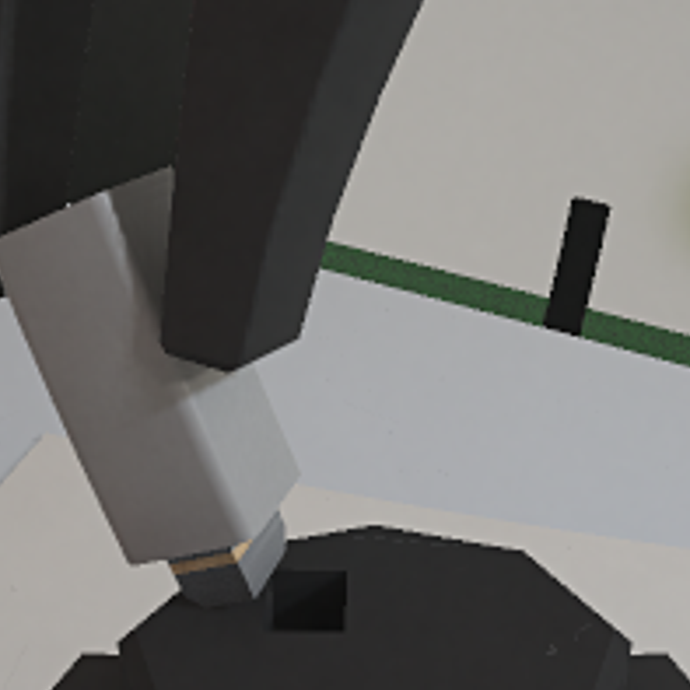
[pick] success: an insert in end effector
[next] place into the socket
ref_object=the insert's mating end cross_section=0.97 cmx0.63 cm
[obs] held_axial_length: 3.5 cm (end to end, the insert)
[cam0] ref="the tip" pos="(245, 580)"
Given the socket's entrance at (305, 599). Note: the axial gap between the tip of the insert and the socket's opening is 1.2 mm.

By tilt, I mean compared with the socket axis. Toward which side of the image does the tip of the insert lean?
Right
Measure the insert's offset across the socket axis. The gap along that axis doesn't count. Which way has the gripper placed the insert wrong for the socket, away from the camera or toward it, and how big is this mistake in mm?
Away from the camera, 1.7 mm.
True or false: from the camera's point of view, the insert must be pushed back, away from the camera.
False
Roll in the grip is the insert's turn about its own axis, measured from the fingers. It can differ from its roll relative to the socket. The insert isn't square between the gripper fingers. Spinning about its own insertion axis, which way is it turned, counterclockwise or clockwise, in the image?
counterclockwise
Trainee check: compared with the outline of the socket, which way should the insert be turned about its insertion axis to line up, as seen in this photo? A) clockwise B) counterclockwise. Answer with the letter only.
B
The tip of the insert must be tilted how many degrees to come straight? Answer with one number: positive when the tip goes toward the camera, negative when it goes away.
-4.9°
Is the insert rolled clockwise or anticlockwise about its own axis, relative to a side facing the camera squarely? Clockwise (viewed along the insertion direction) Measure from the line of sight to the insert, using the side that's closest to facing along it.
clockwise
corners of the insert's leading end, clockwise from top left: (237, 562), (284, 553), (255, 599), (205, 607)
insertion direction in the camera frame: [0.00, 0.96, 0.27]
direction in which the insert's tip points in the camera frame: [0.35, 0.91, 0.21]
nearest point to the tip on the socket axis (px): (305, 587)
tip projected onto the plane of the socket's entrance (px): (246, 591)
